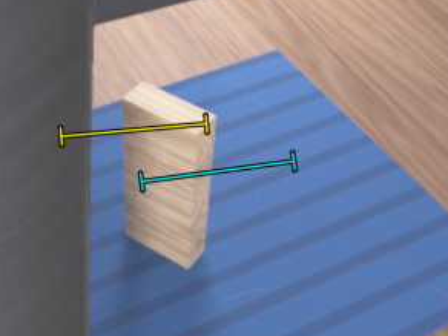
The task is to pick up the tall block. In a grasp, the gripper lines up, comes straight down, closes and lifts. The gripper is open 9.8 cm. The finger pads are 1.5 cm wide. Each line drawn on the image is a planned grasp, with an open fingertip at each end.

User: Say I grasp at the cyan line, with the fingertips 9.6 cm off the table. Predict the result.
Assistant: A finger catches its edge, and pushes it aside.
